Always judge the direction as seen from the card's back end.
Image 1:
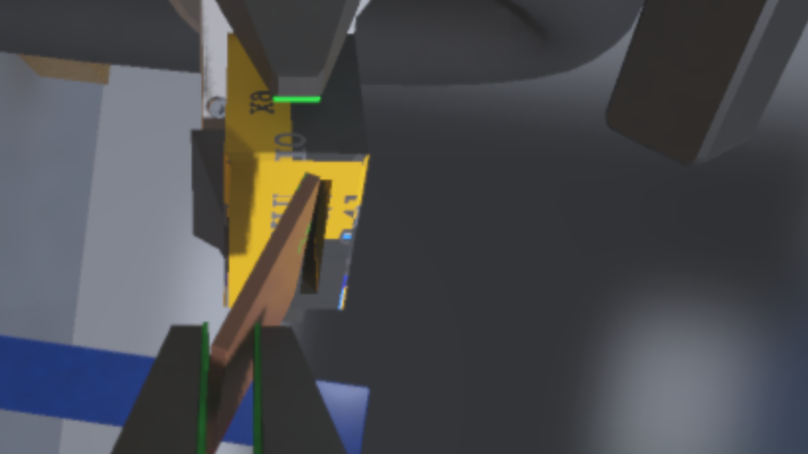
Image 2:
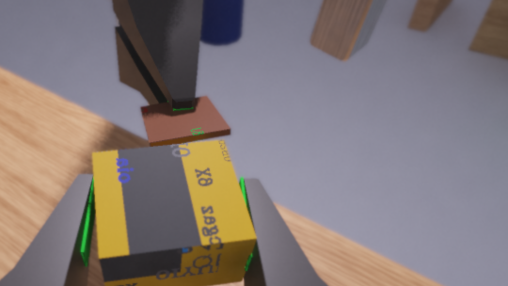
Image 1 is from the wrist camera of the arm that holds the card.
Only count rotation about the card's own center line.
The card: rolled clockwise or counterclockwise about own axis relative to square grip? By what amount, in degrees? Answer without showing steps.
Clockwise, 5°
